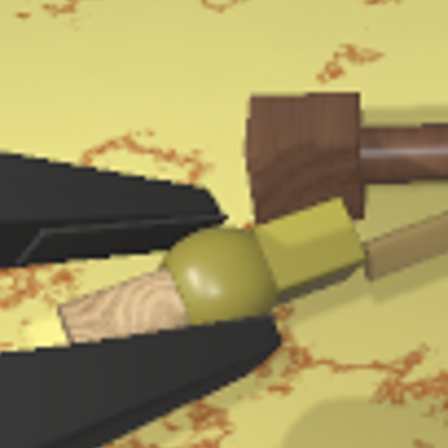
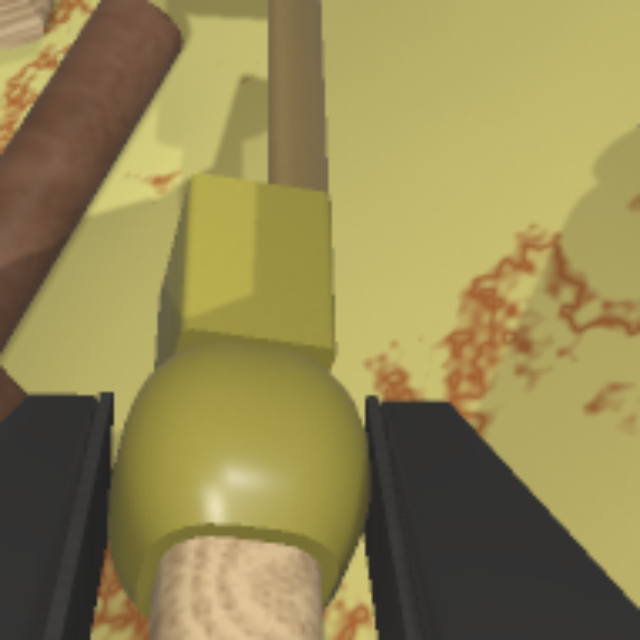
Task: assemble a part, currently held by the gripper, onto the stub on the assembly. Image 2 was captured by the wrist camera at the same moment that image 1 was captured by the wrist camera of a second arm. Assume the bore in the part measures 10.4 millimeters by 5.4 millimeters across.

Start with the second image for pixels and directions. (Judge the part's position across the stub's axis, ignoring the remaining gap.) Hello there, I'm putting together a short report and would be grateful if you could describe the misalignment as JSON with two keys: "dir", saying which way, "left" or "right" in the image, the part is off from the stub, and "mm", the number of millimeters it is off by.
{"dir": "left", "mm": 5.4}

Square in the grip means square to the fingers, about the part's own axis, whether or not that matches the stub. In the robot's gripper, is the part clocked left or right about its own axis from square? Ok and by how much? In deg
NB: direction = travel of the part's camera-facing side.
Right, 11 degrees

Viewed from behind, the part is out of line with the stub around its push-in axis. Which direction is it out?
Clockwise

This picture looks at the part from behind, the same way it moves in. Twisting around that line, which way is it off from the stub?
Clockwise.

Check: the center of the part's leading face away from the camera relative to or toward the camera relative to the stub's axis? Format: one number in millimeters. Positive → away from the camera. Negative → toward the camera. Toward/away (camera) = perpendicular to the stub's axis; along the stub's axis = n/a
-1.5

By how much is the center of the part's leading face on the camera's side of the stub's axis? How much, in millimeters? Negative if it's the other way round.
1.5
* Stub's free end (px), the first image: (366, 262)
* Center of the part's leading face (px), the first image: (344, 239)
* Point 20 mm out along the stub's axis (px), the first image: (271, 298)
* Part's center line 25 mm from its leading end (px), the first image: (223, 283)
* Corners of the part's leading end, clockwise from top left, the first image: (341, 195), (368, 258), (348, 280), (322, 221)
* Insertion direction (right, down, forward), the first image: [0.86, -0.36, 0.36]
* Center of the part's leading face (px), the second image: (242, 247)
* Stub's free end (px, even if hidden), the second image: (300, 240)
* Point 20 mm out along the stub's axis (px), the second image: (304, 415)
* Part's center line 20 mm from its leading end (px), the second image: (238, 427)
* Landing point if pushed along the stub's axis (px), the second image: (242, 228)
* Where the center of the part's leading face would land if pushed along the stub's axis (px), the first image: (355, 235)
